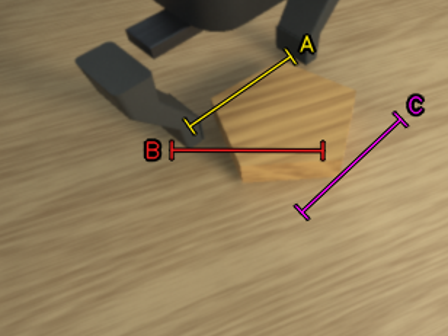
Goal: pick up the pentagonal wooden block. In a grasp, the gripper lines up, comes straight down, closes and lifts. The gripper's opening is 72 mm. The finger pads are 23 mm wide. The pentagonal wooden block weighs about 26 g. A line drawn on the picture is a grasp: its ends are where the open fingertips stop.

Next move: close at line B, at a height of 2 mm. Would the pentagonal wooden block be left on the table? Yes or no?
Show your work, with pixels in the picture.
Open fingertips: (171, 150) and (322, 150)
Way in: a finger hits the pentagonal wooden block at (323, 118).
Answer: Yes
